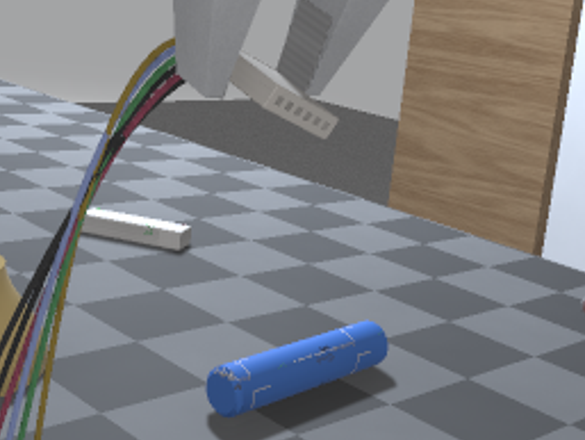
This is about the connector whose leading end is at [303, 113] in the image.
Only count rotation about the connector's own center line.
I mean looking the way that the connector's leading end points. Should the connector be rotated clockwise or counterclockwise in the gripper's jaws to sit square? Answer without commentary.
Clockwise
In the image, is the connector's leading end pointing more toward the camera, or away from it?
Toward
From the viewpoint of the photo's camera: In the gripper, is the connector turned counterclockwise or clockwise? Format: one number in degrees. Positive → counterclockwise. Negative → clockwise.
-22
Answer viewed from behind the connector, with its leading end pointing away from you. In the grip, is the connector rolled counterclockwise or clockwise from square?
Counterclockwise
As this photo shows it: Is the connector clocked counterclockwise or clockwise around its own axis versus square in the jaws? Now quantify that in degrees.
Clockwise, 22 deg
